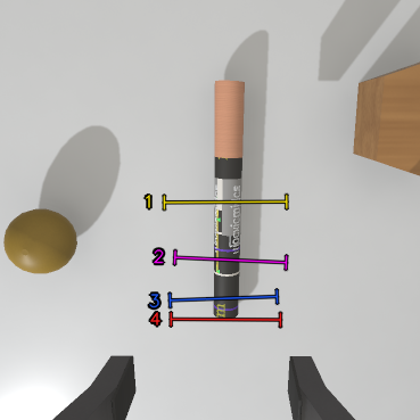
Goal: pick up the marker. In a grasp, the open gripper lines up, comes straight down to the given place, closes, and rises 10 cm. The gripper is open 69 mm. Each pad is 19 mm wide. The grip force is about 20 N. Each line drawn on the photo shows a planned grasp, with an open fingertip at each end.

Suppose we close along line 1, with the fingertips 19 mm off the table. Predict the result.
The fingers miss it, and close on air.
